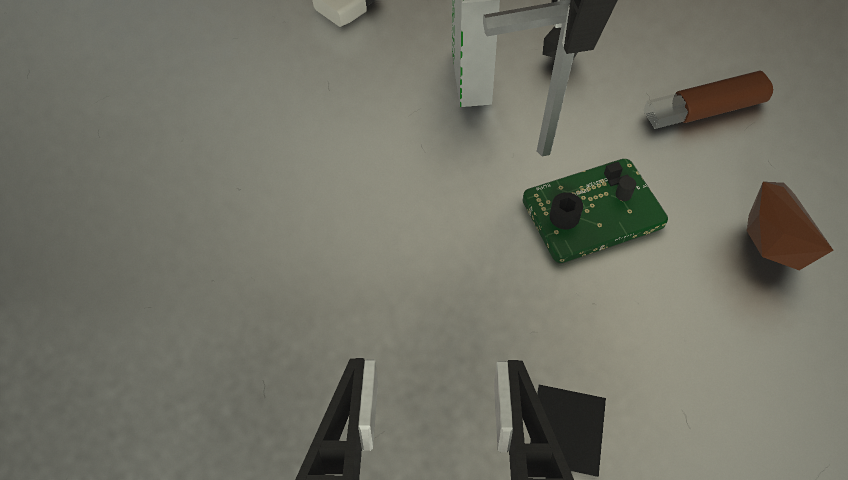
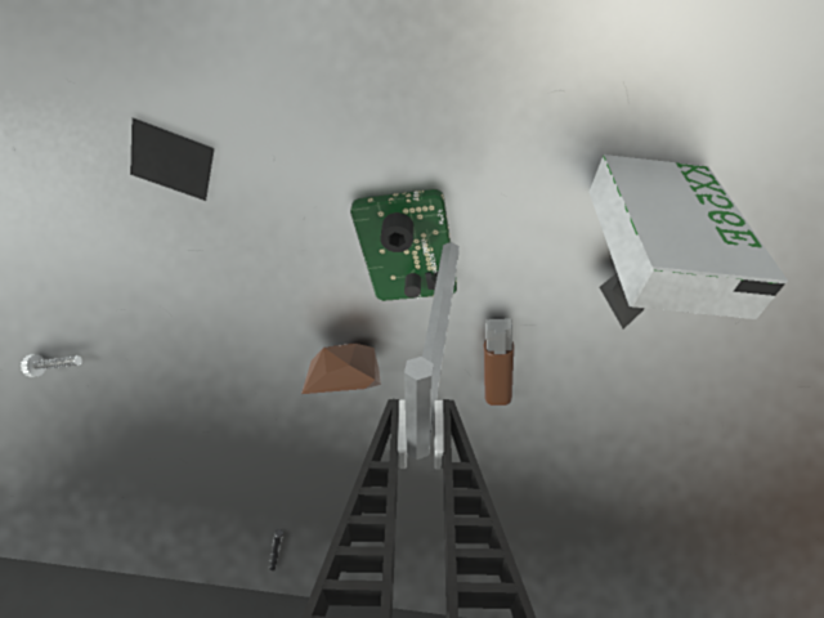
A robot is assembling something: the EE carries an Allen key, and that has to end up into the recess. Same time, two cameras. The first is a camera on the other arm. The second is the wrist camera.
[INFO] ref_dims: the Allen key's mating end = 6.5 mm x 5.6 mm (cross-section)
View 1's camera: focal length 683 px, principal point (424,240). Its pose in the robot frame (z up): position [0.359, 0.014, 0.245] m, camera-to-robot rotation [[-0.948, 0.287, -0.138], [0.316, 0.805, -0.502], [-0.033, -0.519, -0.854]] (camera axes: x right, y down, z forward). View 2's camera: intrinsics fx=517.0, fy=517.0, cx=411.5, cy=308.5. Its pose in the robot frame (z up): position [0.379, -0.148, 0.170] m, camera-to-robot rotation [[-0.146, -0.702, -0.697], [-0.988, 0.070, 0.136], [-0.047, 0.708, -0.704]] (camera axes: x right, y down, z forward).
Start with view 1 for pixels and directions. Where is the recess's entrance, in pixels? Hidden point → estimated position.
(567,204)

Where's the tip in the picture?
(544,150)

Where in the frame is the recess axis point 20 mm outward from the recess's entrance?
(575,175)

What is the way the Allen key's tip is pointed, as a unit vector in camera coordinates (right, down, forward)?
[0.04, 0.42, 0.91]

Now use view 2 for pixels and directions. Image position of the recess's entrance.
(396,239)

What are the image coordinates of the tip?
(451,248)

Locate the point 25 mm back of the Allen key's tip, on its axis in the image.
(443,295)

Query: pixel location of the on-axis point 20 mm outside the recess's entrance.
(392,274)

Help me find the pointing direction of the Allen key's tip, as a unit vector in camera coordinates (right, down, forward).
[0.16, -0.68, 0.72]

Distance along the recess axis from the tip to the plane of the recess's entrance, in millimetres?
11.6 mm

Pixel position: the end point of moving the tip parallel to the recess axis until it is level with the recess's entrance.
(451,229)

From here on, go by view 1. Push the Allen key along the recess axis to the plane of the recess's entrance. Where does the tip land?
(540,167)

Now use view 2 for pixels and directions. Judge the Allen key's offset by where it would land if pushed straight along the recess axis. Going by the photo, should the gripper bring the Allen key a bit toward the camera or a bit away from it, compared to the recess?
A bit away from the camera, 6.2 mm.

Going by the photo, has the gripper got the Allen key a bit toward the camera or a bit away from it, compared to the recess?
A bit toward the camera, 6.2 mm.

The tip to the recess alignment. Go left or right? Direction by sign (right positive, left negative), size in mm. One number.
-20.1

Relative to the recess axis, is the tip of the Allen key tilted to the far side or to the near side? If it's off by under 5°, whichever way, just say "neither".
neither

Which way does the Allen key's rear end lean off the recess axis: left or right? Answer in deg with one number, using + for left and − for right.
6

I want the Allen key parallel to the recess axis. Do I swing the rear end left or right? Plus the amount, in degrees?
6° right

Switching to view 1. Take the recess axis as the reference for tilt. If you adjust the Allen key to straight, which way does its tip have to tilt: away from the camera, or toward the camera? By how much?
Toward the camera, 6 degrees

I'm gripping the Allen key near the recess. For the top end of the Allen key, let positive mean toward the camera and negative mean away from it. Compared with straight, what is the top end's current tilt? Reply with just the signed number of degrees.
6
